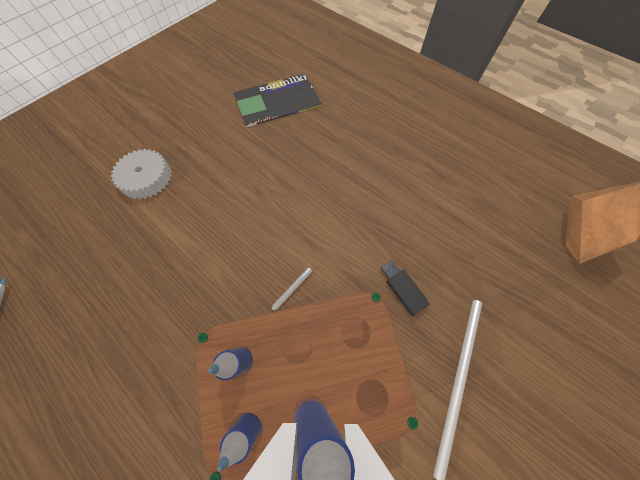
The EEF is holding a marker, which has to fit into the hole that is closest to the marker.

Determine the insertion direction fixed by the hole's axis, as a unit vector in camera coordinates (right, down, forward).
[-0.02, 0.33, 0.95]
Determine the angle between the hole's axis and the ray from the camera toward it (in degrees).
13
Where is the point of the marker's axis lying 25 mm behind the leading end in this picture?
(314, 430)
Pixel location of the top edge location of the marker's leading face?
(310, 399)
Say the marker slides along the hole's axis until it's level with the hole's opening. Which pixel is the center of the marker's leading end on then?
(311, 399)
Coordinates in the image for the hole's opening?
(310, 414)
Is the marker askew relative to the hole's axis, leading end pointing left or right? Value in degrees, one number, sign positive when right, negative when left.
-4
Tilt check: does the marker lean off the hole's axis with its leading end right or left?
left
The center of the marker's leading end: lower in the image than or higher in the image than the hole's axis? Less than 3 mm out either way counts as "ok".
higher
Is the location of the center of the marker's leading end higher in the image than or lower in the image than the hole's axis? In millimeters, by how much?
7.5 mm higher
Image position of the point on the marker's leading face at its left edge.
(296, 415)
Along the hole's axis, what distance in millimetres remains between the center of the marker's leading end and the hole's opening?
Can't tell exactly from nearly end-on: roughly 21 to 41 mm. A side view would help.
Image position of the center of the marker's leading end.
(310, 415)
